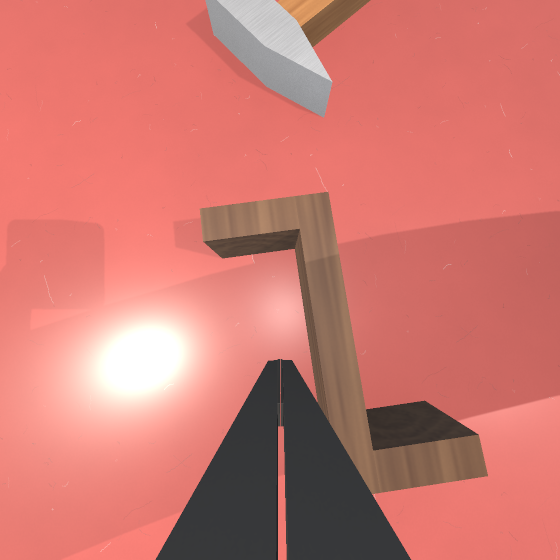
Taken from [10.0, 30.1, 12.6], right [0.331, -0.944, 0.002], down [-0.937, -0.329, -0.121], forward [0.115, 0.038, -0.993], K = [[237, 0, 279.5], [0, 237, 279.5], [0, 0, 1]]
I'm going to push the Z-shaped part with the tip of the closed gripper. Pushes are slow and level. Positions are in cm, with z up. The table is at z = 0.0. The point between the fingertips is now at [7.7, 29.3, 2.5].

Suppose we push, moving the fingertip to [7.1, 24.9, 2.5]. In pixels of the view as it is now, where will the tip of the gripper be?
[377, 422]

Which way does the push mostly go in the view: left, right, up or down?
right

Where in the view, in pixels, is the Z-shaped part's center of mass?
[326, 329]

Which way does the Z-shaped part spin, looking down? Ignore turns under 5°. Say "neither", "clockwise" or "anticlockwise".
anticlockwise
